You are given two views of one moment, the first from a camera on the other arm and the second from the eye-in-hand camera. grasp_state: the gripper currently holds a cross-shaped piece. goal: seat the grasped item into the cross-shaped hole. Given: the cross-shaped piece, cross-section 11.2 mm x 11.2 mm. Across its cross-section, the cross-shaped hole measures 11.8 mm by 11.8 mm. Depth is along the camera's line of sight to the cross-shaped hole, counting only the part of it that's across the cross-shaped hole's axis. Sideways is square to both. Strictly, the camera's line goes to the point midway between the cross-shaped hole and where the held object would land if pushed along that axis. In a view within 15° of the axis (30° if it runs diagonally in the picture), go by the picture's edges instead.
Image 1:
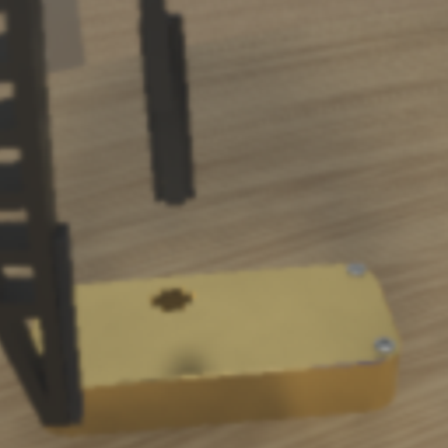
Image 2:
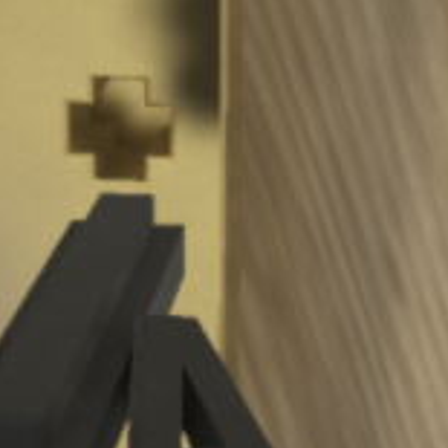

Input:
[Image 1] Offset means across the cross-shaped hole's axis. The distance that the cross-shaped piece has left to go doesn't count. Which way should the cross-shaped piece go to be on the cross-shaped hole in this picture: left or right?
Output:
left

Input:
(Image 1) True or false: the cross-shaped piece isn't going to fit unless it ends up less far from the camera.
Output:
True

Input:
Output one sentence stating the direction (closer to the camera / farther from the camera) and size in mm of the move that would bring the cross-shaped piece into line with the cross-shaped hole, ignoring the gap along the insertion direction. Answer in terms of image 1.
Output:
Move it 6 mm closer to the camera.
